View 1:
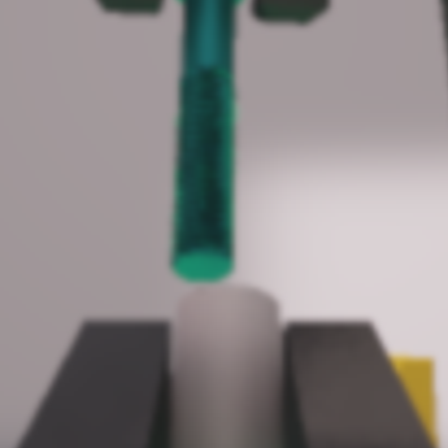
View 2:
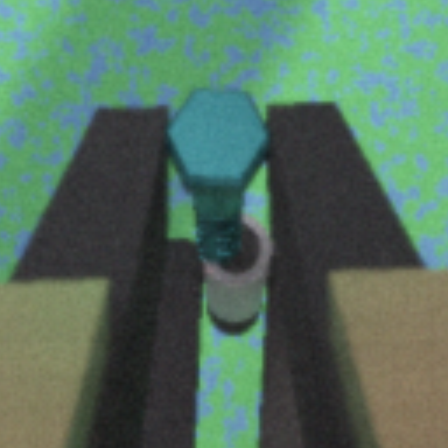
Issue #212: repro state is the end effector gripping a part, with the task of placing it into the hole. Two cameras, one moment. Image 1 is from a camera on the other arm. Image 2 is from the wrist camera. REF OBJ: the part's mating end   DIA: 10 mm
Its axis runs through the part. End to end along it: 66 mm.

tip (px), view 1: (202, 269)
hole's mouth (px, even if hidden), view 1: (228, 307)
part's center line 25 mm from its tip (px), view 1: (206, 132)
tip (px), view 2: (219, 241)
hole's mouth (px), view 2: (236, 247)
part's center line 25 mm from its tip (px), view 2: (218, 208)
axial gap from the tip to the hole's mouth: 5.9 mm
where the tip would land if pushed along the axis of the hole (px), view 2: (219, 248)
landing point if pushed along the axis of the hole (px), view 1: (201, 306)

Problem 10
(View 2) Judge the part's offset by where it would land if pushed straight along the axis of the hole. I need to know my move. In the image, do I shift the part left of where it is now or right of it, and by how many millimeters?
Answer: Right of it, 3.9 mm

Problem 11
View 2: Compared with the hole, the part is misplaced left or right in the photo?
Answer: Left

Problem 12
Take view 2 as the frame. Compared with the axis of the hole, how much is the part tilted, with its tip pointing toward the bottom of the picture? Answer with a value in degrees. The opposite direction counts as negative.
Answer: 0
